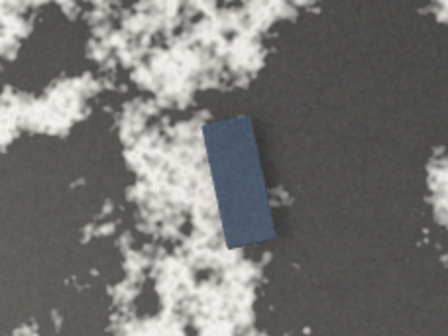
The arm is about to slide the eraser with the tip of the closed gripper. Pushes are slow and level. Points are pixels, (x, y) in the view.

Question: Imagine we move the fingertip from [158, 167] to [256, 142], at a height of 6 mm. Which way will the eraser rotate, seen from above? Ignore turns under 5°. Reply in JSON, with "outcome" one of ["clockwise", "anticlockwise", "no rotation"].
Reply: {"outcome": "clockwise"}
